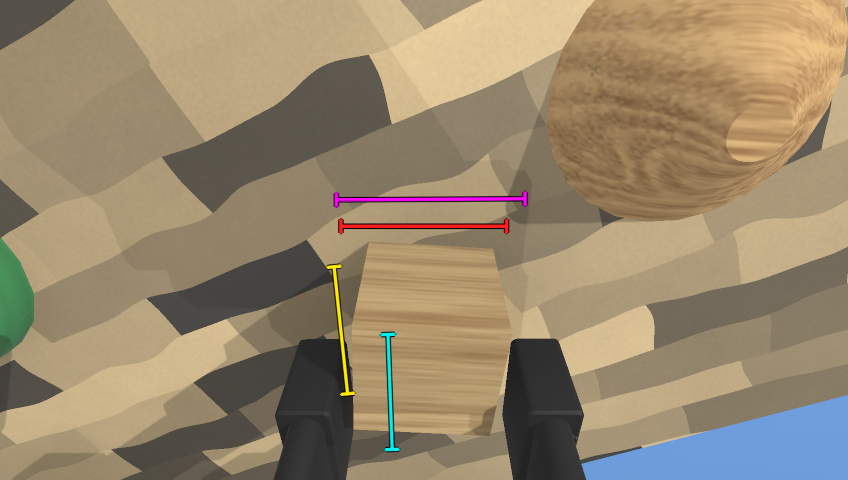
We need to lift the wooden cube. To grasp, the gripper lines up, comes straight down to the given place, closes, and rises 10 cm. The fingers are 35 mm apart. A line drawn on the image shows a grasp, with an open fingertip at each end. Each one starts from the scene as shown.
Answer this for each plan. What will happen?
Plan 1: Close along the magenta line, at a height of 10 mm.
The fingers miss it, and close on air.
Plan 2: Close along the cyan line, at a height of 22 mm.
A finger hits the wooden cube on the way in.
